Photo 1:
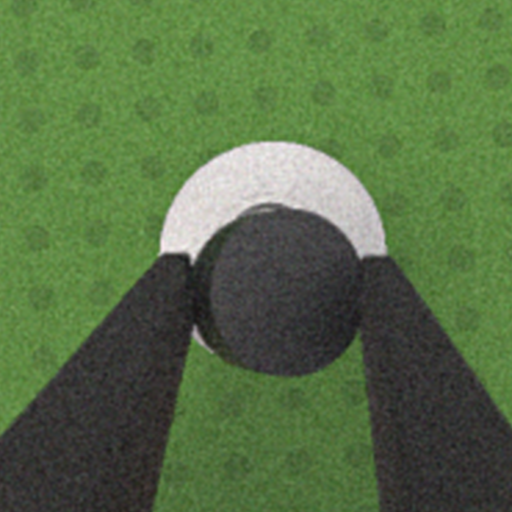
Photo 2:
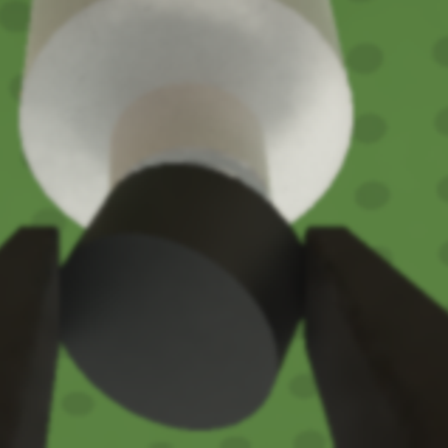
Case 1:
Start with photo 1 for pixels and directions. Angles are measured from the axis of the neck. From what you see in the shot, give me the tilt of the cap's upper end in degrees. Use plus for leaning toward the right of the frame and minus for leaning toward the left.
22°
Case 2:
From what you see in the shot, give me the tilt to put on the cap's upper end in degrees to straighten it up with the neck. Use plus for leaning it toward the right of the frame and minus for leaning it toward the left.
-22°
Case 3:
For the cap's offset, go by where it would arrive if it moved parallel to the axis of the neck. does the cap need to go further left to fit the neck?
no
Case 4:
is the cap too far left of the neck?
yes
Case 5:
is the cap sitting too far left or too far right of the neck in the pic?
too far left
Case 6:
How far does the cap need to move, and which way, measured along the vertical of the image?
8.1 mm toward the top
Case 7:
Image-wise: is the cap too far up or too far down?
Too far down
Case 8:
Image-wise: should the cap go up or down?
Up
